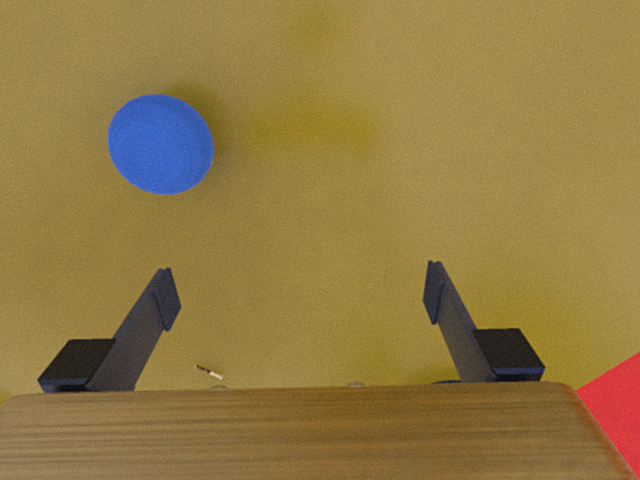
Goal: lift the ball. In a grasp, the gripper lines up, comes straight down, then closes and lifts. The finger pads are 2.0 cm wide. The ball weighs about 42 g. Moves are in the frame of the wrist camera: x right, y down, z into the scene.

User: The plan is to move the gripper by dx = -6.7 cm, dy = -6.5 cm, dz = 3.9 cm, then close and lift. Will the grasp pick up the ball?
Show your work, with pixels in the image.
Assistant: Open fingertips: [75, 152] and [272, 146]
Their height above the table: 3.2 cm
Way in: clear.
The fingers overlap it by 1.9 cm from their tips.
Width at the pads: 4.8 cm
Once gripped, the pads press on it about 10° from head-on.
Weight: about 42 g
Center of mass: [163, 146], 0.1 cm horizontally from the middle of where it's gripped
The pads can hold that.
Answer: Yes

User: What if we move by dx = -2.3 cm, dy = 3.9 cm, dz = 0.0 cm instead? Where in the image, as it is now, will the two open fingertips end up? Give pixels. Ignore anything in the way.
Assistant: [121, 381] and [369, 375]

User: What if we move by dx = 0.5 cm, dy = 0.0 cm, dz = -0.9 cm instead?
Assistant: [179, 290] and [444, 283]
